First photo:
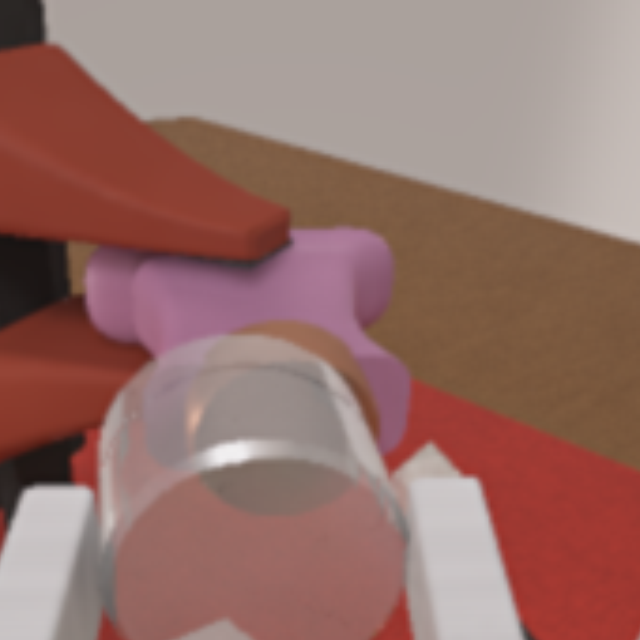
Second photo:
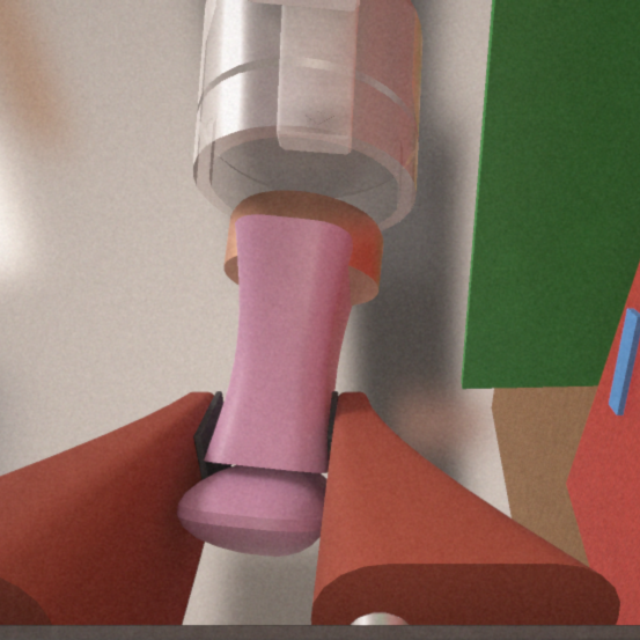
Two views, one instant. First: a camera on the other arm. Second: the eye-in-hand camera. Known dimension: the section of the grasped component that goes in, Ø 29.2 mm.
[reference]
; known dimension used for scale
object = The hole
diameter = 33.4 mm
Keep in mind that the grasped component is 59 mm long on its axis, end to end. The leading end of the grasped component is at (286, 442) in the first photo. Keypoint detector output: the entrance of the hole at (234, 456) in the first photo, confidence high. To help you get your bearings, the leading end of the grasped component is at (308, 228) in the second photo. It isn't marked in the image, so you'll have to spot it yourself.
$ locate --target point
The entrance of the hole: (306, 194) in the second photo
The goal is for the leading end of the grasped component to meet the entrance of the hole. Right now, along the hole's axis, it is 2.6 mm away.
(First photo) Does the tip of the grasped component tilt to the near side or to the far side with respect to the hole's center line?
Far side

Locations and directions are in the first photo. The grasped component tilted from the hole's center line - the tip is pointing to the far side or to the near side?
Far side

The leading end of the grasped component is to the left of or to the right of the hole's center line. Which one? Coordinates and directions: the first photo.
Right

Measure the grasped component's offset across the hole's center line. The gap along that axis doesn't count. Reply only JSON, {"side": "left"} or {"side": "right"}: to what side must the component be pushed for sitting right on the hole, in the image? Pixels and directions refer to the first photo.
{"side": "left"}
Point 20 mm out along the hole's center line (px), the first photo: (221, 391)
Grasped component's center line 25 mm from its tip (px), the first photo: (263, 359)
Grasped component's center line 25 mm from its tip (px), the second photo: (293, 355)
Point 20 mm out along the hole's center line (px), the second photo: (300, 305)
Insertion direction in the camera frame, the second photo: [0.05, -1.00, 0.08]
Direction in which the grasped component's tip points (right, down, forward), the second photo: [0.11, -0.99, 0.08]
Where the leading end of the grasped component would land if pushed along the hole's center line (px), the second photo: (309, 215)
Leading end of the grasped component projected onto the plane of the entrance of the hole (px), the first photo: (289, 451)

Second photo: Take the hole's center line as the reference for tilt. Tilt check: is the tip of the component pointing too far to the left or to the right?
right

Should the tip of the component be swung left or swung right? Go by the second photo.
It should be swung left.
